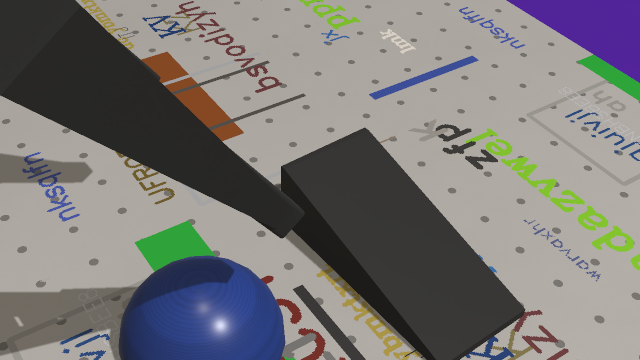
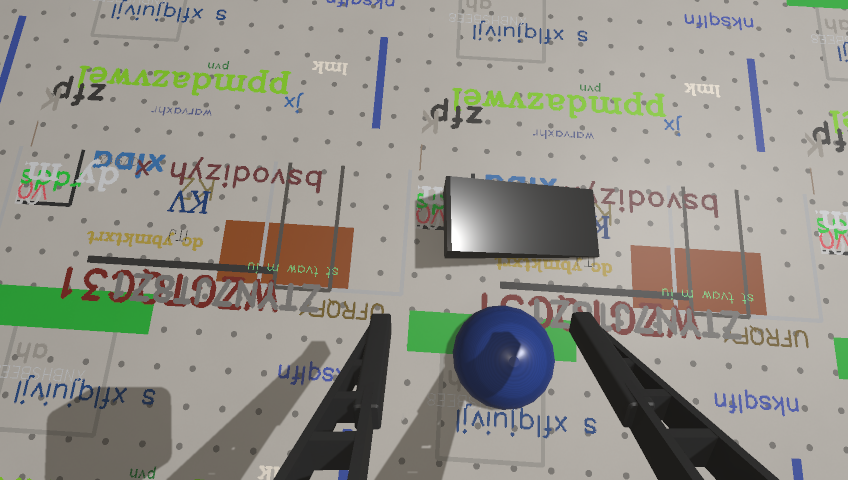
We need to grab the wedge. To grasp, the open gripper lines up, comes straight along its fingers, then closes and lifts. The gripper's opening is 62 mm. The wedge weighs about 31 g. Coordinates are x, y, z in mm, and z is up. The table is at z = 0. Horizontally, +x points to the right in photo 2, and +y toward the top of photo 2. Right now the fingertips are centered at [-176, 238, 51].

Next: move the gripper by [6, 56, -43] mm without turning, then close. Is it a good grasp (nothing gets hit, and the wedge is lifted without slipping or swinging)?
No.

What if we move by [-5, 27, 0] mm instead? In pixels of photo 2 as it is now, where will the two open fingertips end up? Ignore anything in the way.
[379, 246] and [551, 245]

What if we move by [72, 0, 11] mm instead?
[614, 323] and [808, 322]

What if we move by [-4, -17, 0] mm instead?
[380, 373] and [562, 371]

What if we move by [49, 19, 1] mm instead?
[528, 266] and [702, 266]

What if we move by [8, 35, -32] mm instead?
[416, 240] and [555, 239]

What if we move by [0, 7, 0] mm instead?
[391, 303] and [568, 302]

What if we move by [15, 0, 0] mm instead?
[435, 322] and [613, 321]

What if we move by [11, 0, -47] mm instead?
[423, 320] and [555, 319]
